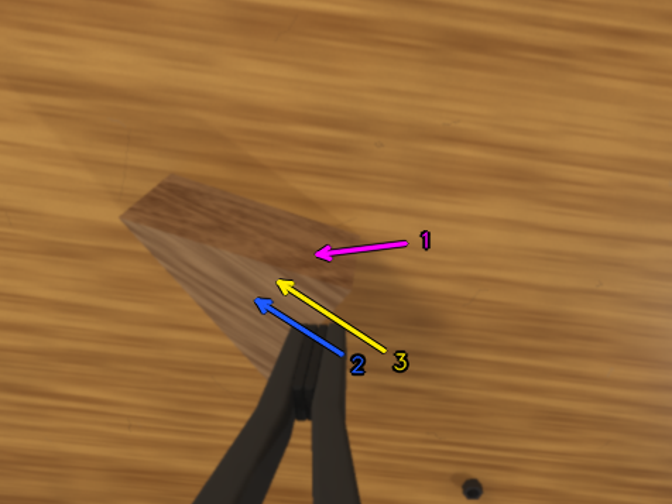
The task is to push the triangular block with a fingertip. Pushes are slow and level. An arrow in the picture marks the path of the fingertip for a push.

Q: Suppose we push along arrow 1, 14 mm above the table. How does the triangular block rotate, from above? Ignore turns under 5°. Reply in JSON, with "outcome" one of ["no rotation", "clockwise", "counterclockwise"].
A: {"outcome": "no rotation"}
